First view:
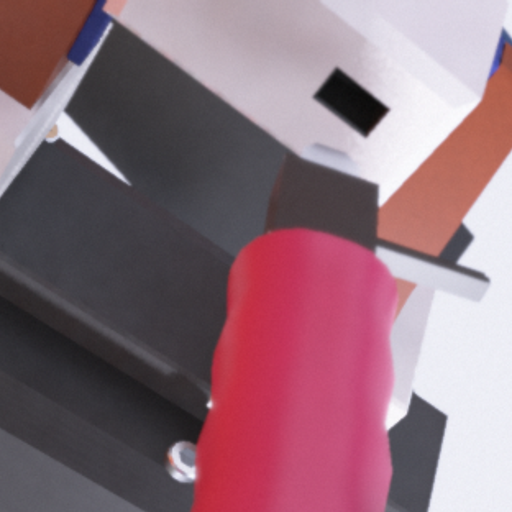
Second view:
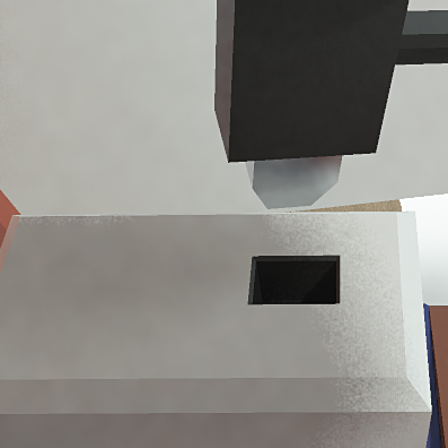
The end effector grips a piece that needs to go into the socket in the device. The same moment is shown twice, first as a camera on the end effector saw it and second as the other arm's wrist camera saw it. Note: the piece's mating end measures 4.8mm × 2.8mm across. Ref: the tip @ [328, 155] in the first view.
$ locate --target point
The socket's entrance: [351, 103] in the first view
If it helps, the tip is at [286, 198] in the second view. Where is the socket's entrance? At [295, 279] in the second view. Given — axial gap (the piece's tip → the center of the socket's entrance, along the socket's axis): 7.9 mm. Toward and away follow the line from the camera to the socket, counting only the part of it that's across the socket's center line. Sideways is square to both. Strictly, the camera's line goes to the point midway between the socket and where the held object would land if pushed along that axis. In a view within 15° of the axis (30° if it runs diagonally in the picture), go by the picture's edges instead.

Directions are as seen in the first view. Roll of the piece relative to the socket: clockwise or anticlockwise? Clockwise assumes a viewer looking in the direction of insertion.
anticlockwise
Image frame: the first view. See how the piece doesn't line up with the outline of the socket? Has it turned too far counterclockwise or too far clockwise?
counterclockwise
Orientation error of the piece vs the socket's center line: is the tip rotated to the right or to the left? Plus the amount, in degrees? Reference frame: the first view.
left, 10 degrees
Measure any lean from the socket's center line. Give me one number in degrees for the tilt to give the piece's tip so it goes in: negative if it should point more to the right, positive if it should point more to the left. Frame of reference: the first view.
-10°
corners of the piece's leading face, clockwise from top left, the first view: [316, 142], [346, 152], [340, 167], [311, 157]
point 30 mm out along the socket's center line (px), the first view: [253, 329]
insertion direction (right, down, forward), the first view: [0.20, -0.74, 0.64]
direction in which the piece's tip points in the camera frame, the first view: [0.03, -0.77, 0.64]
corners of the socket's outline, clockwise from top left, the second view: [255, 258], [336, 258], [336, 300], [251, 301]
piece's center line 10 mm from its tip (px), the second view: [304, 44]
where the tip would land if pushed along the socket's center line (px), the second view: [294, 281]
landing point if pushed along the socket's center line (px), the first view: [350, 104]
